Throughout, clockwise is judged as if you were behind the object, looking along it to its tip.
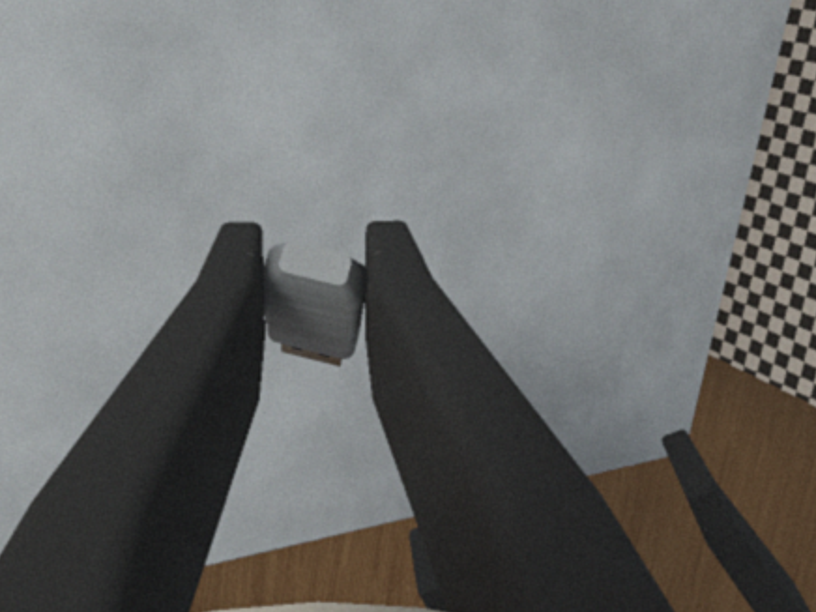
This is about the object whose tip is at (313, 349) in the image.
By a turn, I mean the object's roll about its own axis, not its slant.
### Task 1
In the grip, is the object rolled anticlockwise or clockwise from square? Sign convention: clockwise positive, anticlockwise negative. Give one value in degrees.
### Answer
15.1
